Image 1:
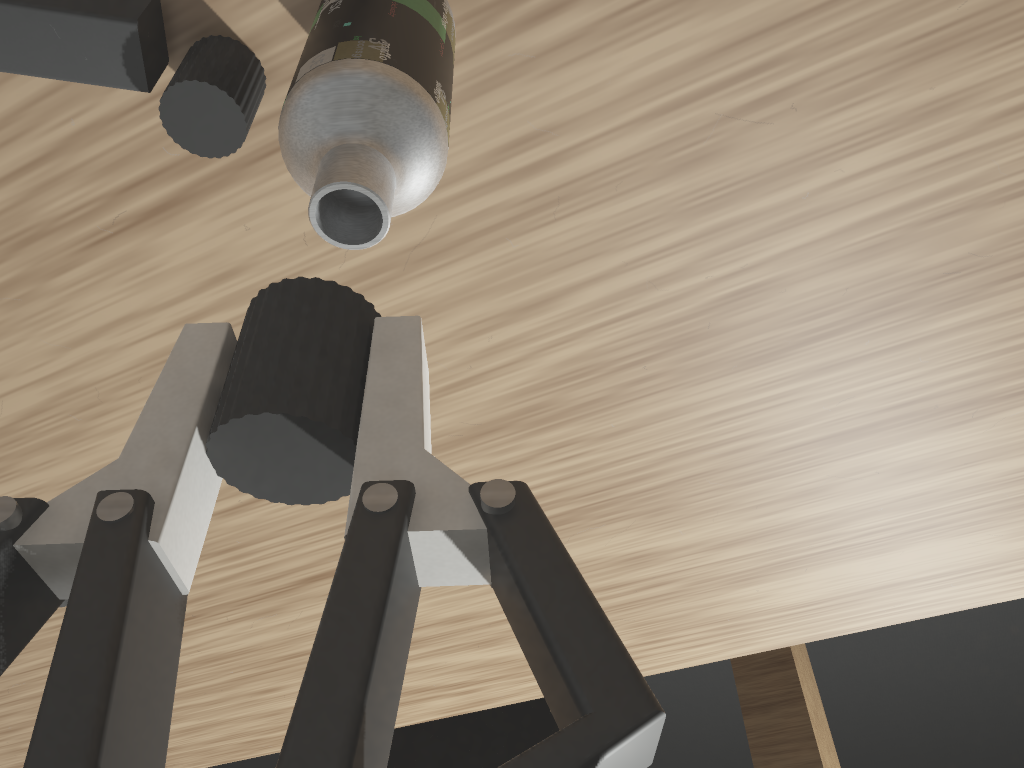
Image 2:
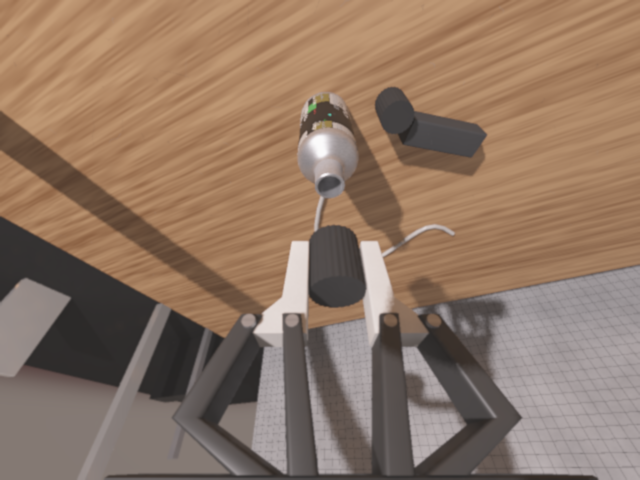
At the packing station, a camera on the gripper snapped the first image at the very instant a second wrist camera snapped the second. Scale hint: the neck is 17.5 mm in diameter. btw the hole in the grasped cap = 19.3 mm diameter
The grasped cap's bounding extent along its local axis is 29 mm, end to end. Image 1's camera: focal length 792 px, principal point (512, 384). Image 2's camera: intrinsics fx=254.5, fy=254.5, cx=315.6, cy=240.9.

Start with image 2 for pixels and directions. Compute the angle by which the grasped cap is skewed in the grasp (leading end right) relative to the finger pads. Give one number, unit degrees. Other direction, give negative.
-1

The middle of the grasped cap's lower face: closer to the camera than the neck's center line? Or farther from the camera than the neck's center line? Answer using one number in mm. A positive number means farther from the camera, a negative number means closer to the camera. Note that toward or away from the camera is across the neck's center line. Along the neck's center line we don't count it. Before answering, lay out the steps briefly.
Image 2: leading end at (333, 242), neck at (329, 186)
Image 1: leading end at (317, 328), neck at (349, 218)
Let g be the gap along the axis, d the offset away from image 2's camera, and s the offset to the right in image 2
s ≈ -0.3 mm
In image 2 it looks 26.9 mm out along the axis: 0.59 g + 0.81 d = 26.9
In image 1 it looks 20.0 mm out along the axis: 0.59 g - 0.74 d + 0.34 s = 20.0
Solving: g = 39.6 mm, d = 4.4 mm
So: 4.4

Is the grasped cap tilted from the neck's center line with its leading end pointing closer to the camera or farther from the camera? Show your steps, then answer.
If it were straight, the grasped cap would be seen about 48° from end-on
It's seen about 46° from end-on
Its back end leans 48 - 46 = 2° closer to the camera, so its leading end points farther from the camera
So: farther

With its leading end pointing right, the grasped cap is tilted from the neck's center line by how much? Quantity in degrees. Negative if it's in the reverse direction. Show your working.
Leading end at (333, 242)
20 mm back along its center line: (336, 275)
If it were straight, that would be at (335, 276)
The difference has a component of 0.8 px right
At about 2.3 px/mm, that's 0.8 / 2.3 = 0.3 mm
Its back end leans asin(0.3 / 20) = 1° that way, so its leading end points left
So: -1
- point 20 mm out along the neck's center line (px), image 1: (336, 277)
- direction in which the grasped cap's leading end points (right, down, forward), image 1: [-0.01, -0.75, 0.66]
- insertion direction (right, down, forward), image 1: [-0.02, -0.73, 0.69]
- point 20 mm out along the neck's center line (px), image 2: (331, 209)
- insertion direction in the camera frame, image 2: [-0.01, -0.74, 0.67]
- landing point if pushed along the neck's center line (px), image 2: (329, 193)
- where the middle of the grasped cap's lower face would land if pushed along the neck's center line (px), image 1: (345, 200)

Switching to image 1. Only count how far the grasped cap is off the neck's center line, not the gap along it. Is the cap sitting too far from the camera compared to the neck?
No

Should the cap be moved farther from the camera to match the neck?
Yes
